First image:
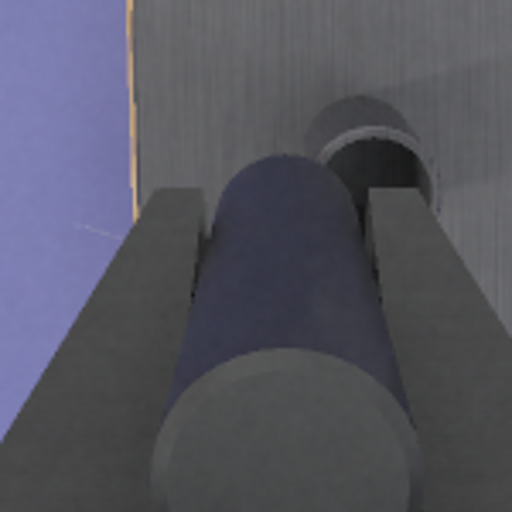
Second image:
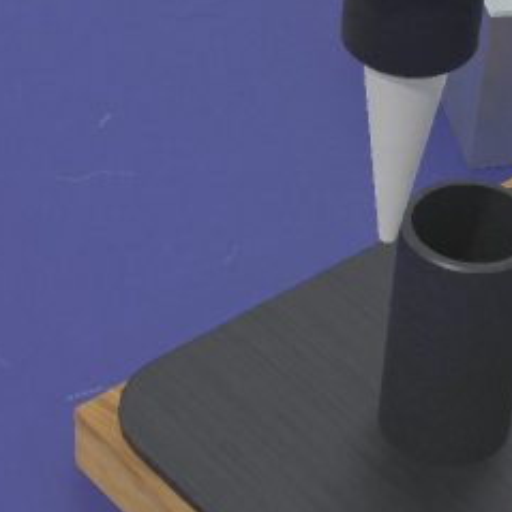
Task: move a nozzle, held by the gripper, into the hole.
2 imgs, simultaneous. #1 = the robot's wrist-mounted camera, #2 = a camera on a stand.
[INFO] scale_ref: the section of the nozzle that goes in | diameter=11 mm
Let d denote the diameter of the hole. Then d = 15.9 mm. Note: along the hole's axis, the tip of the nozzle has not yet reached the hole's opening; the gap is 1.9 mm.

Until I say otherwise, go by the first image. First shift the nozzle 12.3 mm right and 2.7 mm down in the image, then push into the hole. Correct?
Yes. It's already straight, so go ahead.
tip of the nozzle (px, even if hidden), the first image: x=285, y=176
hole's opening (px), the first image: x=374, y=193
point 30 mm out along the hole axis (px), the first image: x=392, y=243
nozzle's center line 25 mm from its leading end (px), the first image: x=285, y=213
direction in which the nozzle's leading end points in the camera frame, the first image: [0.03, -0.13, 0.99]
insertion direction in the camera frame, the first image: [0.03, -0.13, 0.99]
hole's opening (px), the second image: x=472, y=223
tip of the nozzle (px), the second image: x=387, y=236
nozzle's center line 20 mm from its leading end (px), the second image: x=401, y=111
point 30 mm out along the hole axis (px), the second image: x=500, y=32
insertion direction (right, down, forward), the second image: [-0.04, 0.71, 0.71]
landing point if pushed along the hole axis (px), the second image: x=386, y=247
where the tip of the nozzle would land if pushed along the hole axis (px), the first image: x=285, y=173

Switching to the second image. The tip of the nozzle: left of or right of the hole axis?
left

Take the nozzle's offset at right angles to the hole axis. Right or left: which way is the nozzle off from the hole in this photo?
It's off to the left.
